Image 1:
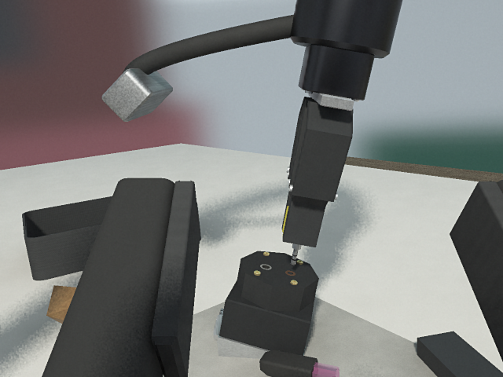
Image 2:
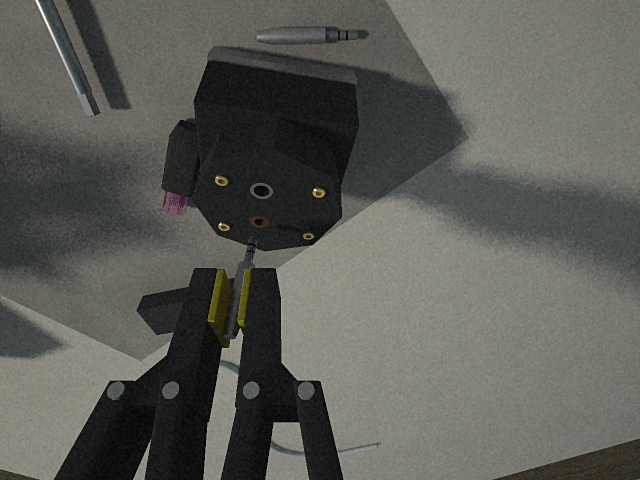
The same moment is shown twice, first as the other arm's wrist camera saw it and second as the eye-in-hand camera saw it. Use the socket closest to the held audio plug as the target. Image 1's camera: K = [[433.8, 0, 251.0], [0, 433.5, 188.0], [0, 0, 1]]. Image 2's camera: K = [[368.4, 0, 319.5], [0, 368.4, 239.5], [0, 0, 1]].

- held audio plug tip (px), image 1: (292, 264)
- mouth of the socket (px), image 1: (290, 273)
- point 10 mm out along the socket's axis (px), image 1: (293, 261)
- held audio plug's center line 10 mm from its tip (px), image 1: (295, 252)
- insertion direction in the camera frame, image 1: [-0.17, 0.95, 0.27]
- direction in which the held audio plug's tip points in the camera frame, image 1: [-0.16, 0.92, 0.35]
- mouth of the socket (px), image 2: (259, 222)
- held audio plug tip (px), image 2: (253, 237)
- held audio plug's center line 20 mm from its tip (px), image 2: (243, 278)
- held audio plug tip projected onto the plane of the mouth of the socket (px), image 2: (255, 222)
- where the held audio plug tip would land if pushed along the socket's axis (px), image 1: (290, 274)
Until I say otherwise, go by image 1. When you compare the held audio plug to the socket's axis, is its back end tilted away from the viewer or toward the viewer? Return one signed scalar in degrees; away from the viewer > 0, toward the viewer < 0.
-5
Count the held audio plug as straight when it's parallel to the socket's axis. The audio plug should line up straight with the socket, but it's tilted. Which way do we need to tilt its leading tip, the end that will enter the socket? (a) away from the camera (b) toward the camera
b
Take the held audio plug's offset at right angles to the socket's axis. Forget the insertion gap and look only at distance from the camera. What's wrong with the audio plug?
Too close to the camera.
